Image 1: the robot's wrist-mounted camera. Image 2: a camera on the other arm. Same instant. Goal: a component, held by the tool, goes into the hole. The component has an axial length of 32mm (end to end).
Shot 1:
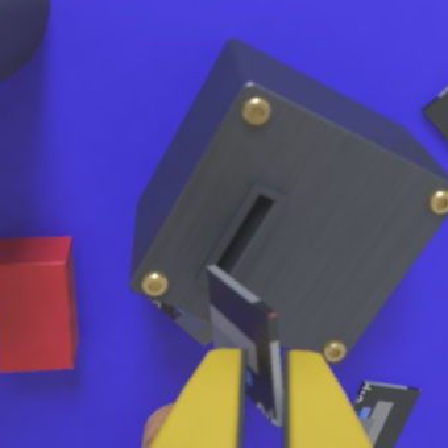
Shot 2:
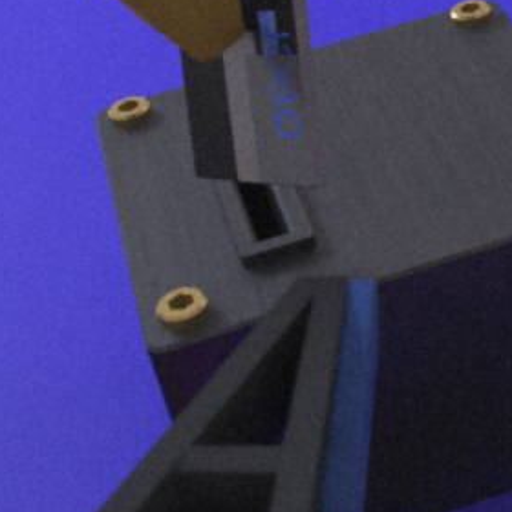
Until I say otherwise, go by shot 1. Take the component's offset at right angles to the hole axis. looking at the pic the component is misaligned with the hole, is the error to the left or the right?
to the left
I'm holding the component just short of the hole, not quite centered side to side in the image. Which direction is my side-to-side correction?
Rightward.
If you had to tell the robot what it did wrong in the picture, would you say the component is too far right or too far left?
I'd say it's too far left.
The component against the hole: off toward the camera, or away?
away
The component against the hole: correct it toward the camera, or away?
toward the camera
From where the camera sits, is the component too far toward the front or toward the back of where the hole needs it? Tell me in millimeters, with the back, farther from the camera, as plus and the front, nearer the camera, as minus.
+12.4 mm
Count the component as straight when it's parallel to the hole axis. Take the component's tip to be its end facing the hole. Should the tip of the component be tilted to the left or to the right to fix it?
The tip should be tilted to the right.
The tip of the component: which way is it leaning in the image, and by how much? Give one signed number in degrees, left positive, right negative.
20°
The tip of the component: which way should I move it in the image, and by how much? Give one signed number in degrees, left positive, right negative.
-20°
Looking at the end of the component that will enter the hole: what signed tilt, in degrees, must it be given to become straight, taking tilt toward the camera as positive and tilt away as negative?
13°
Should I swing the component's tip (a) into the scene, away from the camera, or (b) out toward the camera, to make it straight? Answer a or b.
b
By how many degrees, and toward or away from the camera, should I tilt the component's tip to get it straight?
13 degrees, toward the camera.
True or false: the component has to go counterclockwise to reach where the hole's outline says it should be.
False.
